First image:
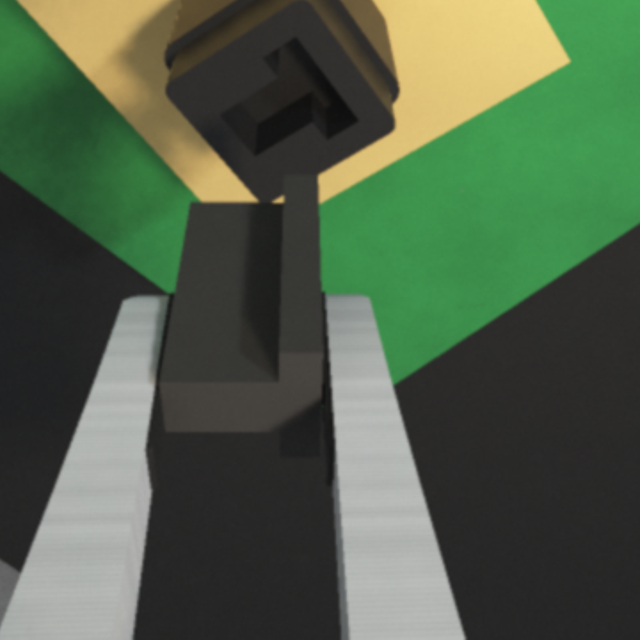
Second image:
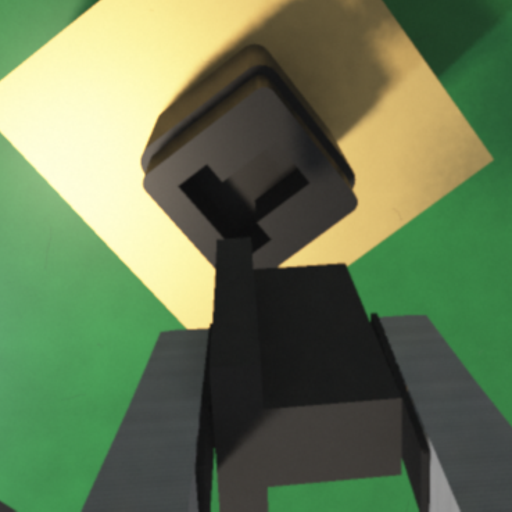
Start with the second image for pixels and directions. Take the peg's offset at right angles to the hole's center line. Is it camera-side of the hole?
No.

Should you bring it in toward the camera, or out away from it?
In toward the camera

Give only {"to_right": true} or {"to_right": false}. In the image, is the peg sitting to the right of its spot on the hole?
{"to_right": true}

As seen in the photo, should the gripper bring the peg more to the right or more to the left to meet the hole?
It should bring it more to the left.

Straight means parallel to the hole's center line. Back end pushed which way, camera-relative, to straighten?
Away from the camera.

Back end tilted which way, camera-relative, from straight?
Toward the camera.

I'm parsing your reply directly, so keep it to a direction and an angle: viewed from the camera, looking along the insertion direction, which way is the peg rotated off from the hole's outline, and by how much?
clockwise 35°
